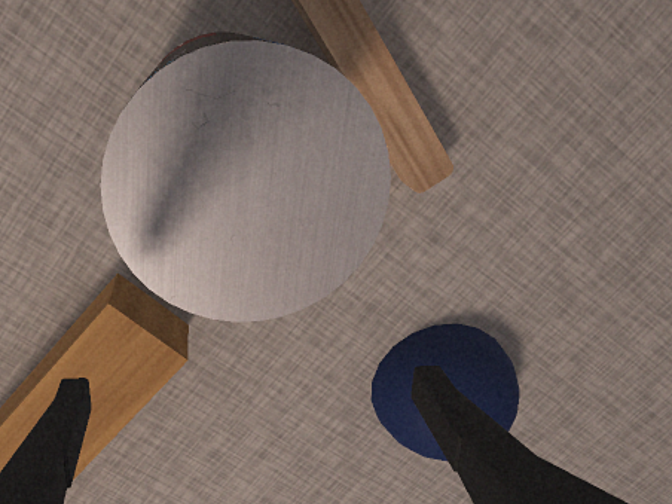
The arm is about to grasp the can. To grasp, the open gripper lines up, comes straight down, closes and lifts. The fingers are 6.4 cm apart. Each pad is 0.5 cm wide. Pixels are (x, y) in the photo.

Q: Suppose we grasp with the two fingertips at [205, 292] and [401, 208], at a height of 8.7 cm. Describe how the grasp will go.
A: A finger catches its edge, and pushes it aside.
